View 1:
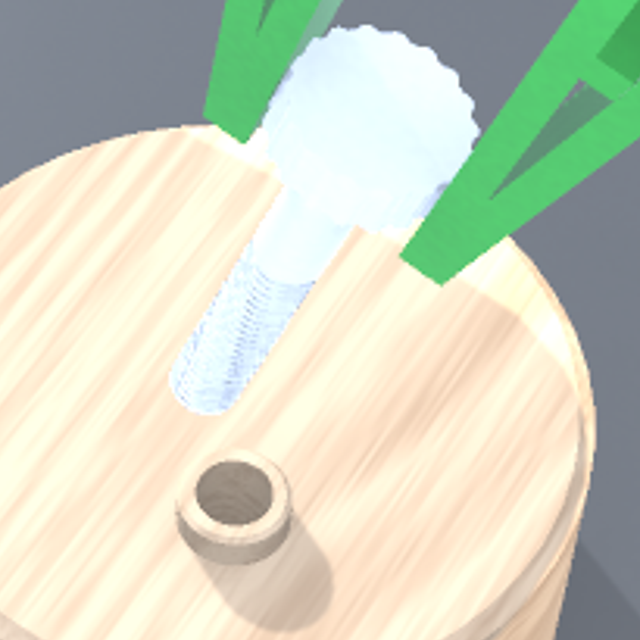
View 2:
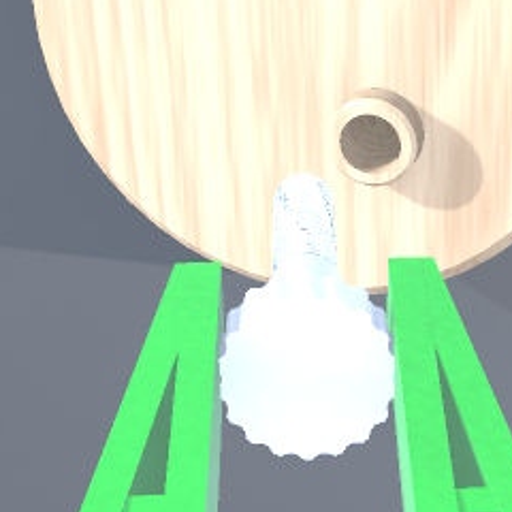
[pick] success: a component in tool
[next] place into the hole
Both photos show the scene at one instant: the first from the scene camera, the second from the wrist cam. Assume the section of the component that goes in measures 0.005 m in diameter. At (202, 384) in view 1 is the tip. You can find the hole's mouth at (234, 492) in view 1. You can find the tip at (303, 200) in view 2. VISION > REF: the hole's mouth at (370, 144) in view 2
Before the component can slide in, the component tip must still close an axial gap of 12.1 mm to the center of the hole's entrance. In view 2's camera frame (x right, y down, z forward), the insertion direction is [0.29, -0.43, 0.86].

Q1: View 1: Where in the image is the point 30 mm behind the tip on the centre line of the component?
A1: (354, 151)
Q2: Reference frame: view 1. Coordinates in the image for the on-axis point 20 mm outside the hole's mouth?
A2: (243, 324)
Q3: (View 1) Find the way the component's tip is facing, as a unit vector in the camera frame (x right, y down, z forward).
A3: [-0.23, 0.54, 0.81]
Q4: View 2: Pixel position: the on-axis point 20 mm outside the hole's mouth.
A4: (304, 233)
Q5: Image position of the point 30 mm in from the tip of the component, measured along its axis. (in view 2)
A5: (306, 349)
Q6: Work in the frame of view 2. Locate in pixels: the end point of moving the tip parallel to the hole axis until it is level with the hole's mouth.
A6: (342, 149)
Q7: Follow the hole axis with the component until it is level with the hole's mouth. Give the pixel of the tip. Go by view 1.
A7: (199, 483)
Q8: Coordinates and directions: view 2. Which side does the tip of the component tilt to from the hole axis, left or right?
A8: Left
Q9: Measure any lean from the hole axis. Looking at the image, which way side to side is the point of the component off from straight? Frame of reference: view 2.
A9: Left
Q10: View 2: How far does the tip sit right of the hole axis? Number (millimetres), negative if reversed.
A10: -2.5
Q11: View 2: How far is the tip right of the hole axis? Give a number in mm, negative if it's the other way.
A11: -2.5
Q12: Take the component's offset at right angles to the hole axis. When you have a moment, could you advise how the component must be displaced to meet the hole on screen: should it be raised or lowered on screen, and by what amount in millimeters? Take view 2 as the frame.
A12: Raised, 0.8 mm
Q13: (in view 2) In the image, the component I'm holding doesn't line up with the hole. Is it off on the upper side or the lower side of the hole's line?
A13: lower
